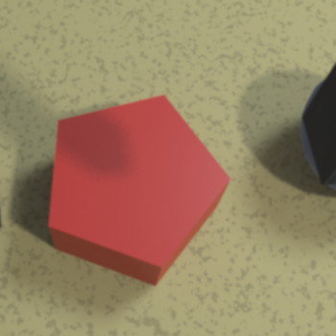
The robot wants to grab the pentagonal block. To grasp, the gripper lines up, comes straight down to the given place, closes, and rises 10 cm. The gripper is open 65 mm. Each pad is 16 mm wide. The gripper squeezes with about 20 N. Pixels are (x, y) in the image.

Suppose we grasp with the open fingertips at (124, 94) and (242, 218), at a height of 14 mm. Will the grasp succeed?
Yes
